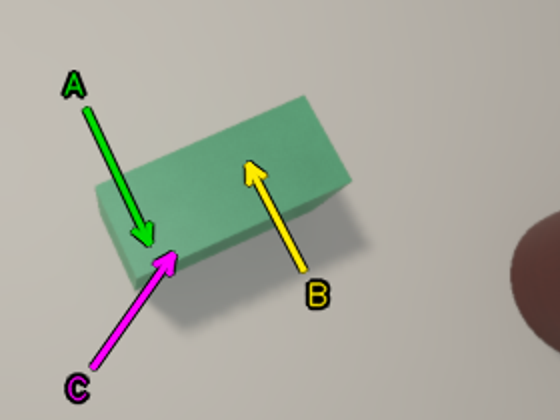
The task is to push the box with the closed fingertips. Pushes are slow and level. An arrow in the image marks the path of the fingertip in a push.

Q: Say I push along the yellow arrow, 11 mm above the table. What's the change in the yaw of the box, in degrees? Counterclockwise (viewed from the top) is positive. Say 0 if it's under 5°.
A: 30
